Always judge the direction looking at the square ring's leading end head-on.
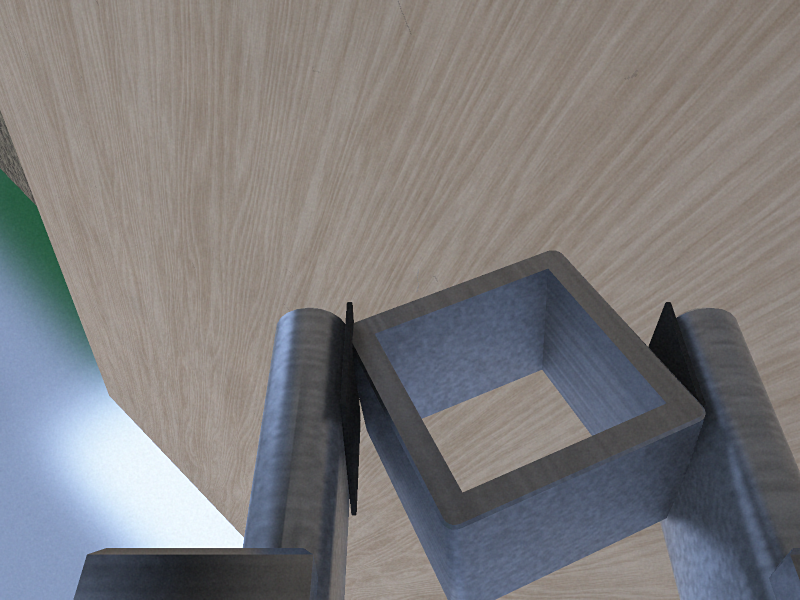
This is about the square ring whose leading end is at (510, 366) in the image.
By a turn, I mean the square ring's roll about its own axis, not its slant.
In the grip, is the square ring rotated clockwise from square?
no
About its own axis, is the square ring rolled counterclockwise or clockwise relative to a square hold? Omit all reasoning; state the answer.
counterclockwise
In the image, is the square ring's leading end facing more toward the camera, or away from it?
toward
